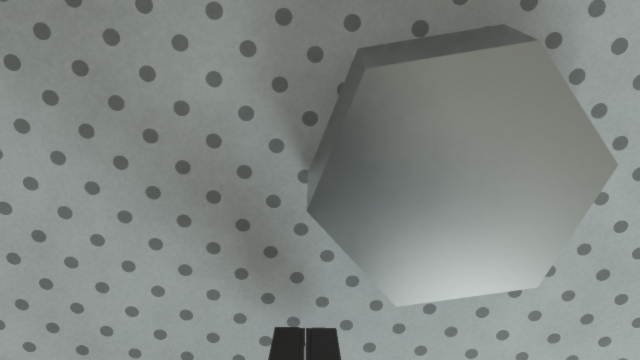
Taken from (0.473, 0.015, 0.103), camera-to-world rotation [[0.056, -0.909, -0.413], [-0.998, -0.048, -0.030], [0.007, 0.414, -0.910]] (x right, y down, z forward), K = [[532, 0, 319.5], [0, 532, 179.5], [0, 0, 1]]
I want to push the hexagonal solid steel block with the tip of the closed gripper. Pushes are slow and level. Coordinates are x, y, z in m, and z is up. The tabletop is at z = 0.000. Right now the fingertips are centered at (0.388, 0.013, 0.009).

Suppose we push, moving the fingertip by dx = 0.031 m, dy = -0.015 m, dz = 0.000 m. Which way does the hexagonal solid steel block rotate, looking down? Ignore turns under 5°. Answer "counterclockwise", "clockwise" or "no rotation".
no rotation
